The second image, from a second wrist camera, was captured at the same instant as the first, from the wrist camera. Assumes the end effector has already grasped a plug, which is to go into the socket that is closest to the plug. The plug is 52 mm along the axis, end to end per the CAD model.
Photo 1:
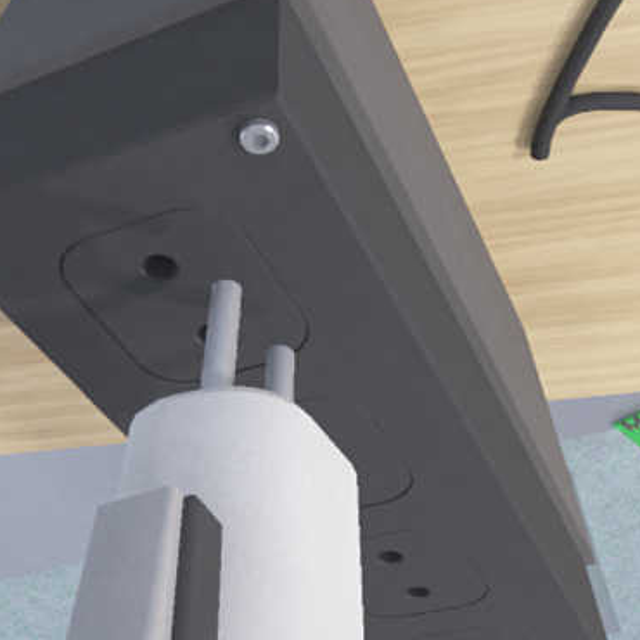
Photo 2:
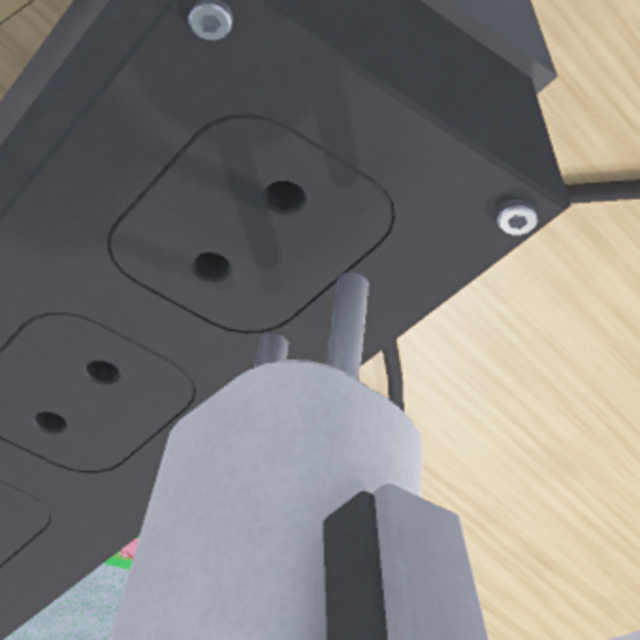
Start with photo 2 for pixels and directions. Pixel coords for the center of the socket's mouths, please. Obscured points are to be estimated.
[246, 233]
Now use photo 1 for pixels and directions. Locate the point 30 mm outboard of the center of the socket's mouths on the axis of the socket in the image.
[164, 493]
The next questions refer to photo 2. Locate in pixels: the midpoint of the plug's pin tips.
[312, 311]
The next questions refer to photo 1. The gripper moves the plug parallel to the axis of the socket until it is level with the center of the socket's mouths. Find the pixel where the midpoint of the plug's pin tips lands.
[256, 283]
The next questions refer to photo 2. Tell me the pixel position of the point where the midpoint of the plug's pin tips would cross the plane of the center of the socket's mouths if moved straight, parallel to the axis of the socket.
[314, 273]
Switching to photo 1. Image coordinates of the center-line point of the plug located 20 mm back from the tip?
[246, 455]
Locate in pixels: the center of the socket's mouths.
[187, 303]
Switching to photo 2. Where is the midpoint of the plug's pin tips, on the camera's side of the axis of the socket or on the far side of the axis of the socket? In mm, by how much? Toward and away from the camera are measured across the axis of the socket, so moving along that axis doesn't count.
6.7 mm to the far side
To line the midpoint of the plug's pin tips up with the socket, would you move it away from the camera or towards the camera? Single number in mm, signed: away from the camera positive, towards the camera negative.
-6.7
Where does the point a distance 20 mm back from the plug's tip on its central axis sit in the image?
[290, 446]
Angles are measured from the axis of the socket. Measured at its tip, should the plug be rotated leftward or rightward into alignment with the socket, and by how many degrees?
Leftward, 5°
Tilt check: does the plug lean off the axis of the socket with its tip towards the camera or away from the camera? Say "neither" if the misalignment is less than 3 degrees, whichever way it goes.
neither
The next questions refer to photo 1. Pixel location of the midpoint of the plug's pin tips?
[254, 319]
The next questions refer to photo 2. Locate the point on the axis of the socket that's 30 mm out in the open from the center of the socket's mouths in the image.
[217, 428]
